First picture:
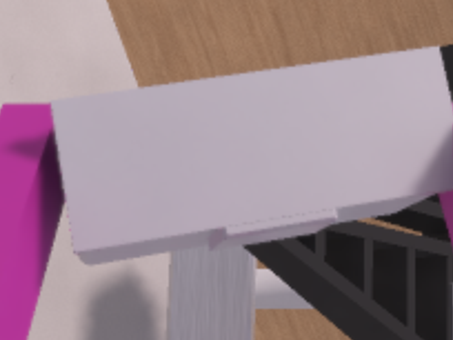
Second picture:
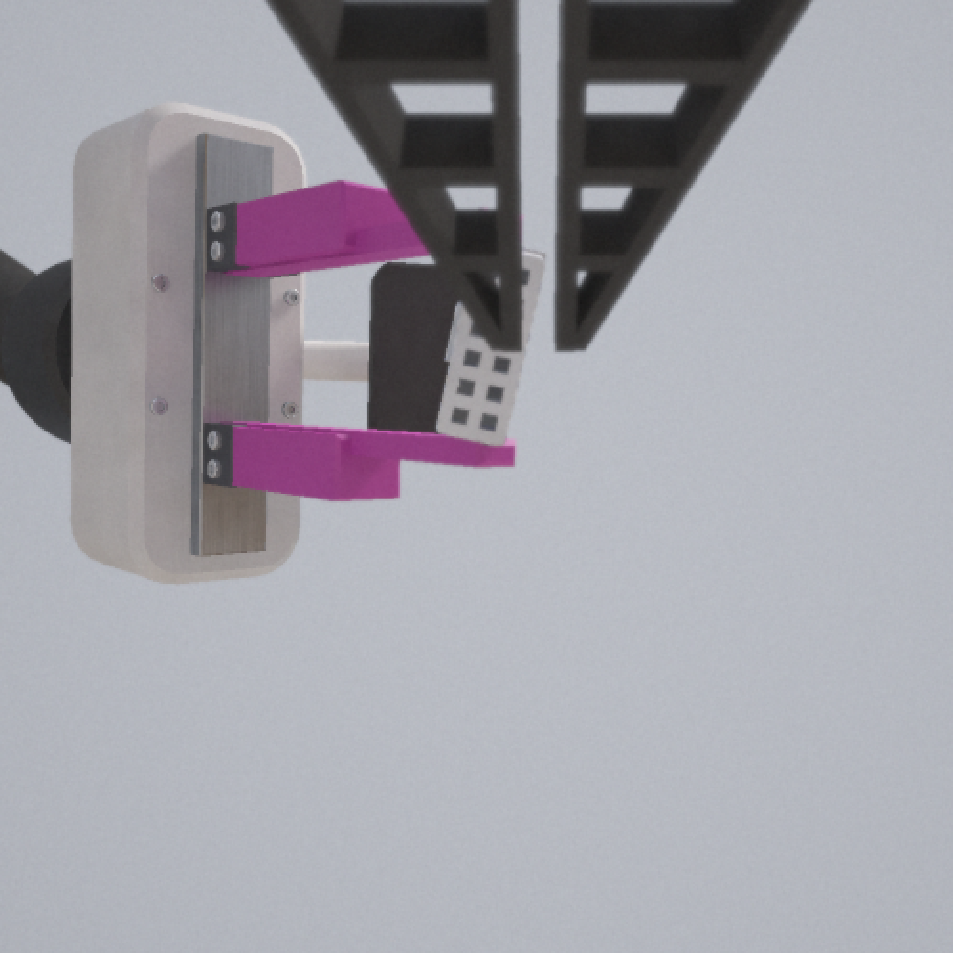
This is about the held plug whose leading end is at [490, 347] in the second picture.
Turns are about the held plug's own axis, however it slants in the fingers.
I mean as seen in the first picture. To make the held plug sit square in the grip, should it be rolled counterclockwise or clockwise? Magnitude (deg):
11° clockwise

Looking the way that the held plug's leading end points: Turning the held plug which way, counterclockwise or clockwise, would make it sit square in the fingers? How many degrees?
11° clockwise

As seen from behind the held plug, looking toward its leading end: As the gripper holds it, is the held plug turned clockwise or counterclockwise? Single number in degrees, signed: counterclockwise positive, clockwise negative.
11
